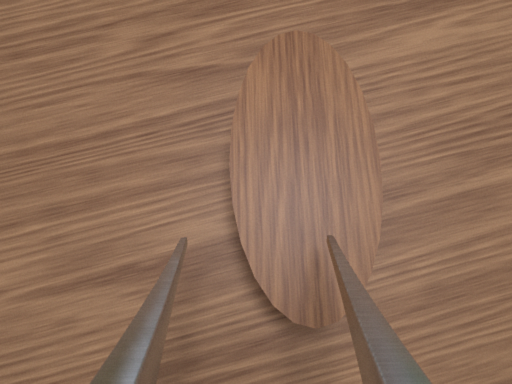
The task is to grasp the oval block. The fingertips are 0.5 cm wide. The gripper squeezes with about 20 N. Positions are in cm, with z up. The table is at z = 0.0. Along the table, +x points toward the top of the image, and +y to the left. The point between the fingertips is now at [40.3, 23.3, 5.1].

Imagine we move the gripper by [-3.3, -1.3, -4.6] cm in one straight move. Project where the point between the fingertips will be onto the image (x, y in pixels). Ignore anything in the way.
[279, 305]

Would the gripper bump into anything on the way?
Yes.

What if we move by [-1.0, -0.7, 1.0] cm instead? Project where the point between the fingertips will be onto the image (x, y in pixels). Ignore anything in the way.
[274, 259]

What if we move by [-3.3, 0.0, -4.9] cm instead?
[257, 306]

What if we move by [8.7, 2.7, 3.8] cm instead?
[191, 23]

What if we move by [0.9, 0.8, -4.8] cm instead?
[244, 233]
